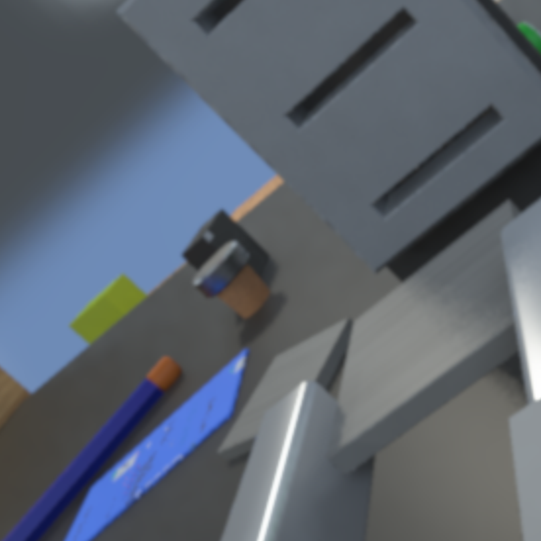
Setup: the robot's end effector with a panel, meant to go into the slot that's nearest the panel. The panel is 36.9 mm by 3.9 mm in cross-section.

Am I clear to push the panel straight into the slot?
Not yet. Move the panel 3.5 mm to the near side. Then push it straight in.
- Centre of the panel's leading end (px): (436, 269)
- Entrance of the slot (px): (436, 163)
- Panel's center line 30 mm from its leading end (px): (434, 366)
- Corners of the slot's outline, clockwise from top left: (371, 205), (491, 105), (504, 120), (384, 218)
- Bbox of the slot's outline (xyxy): [371, 105, 504, 218]
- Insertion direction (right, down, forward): [0.07, -0.32, 0.94]
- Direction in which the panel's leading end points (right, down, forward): [0.07, -0.32, 0.95]
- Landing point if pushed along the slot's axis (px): (437, 177)
